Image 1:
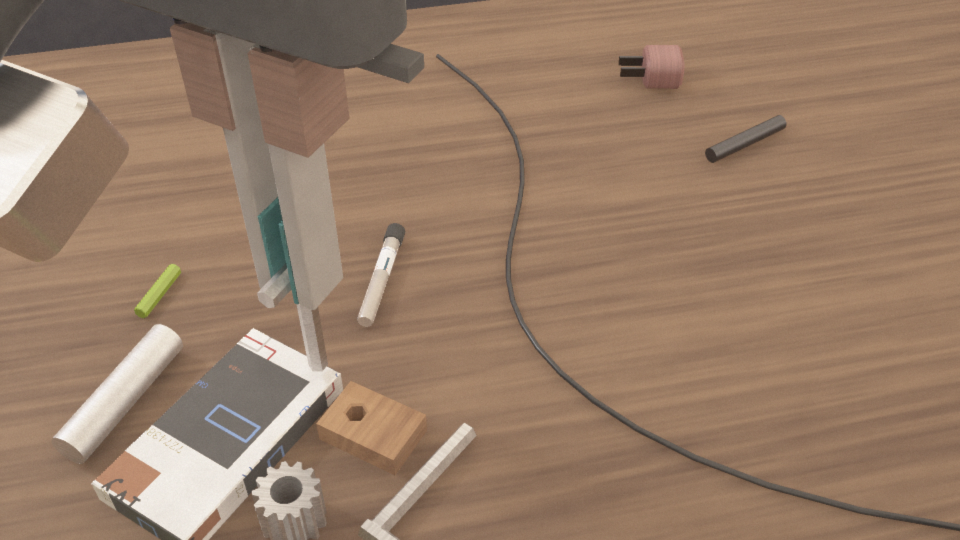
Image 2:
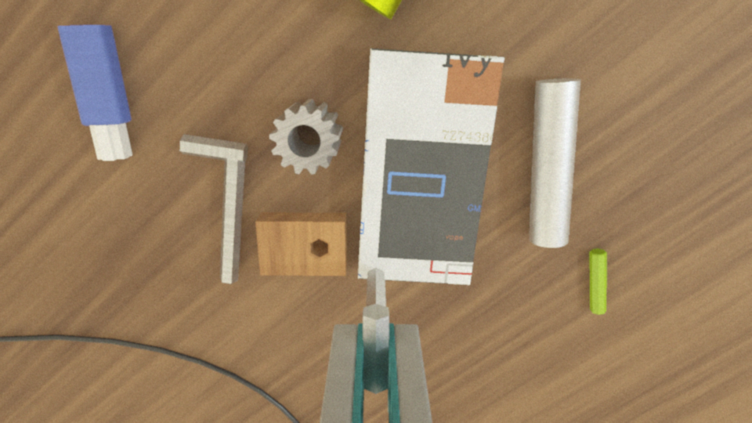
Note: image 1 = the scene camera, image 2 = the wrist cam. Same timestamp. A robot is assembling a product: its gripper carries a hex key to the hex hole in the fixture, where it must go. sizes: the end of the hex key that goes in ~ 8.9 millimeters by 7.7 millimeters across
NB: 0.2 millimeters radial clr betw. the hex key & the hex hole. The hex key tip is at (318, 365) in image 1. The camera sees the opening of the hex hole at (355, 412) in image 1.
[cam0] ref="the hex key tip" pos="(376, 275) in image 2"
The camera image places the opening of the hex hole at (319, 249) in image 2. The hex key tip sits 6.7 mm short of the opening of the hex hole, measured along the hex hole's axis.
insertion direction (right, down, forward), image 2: [0.00, -0.35, 0.94]
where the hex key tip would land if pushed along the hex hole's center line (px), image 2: (376, 268)
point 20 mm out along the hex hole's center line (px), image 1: (351, 384)
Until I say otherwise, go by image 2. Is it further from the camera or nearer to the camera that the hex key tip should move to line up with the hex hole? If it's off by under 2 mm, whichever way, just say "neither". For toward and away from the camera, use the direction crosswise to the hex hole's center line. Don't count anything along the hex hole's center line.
nearer
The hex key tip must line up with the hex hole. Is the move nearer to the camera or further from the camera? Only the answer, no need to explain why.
nearer
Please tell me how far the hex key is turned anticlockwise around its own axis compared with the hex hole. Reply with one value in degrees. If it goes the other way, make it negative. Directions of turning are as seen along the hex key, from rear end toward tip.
0
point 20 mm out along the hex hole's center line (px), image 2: (313, 269)
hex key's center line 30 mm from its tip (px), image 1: (310, 321)
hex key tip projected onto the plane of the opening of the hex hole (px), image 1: (320, 375)
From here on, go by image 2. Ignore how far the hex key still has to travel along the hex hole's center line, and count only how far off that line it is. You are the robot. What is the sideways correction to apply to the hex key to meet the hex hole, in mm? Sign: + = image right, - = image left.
-27.0 mm
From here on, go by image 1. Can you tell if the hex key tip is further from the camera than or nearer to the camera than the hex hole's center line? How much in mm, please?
further, 24.6 mm
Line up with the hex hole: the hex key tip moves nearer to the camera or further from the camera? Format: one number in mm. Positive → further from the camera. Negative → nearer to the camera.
-24.6
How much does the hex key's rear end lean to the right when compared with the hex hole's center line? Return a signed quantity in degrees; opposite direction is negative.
0
